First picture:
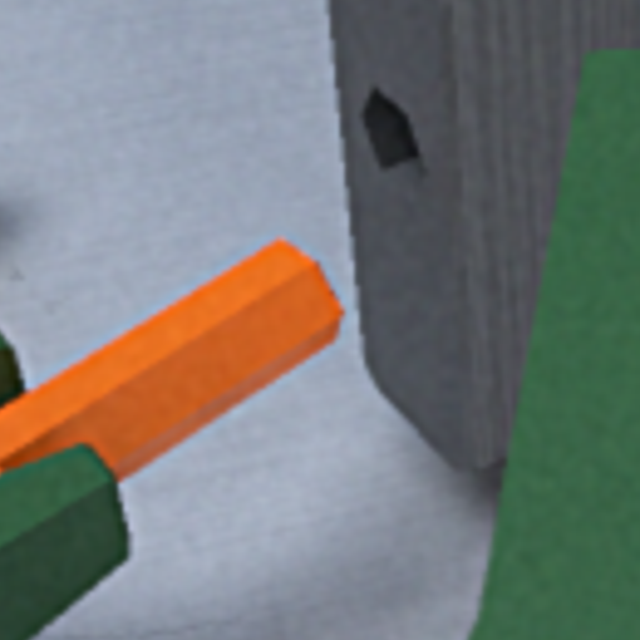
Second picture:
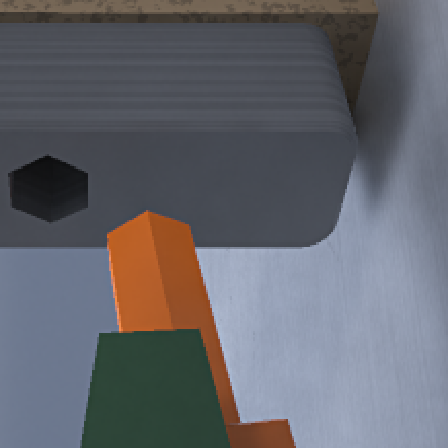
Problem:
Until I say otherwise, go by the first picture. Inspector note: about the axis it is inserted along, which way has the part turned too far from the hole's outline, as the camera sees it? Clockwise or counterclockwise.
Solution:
counterclockwise

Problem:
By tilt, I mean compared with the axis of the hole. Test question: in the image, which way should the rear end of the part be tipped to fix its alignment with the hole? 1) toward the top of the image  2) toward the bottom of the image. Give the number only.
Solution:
1

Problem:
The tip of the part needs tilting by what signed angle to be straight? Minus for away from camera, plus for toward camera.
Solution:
+2°

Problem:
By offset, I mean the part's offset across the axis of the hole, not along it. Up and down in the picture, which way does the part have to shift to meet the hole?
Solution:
Up

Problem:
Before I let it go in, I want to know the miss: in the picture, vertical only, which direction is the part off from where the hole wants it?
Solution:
Down

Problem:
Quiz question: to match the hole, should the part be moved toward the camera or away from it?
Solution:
Toward it
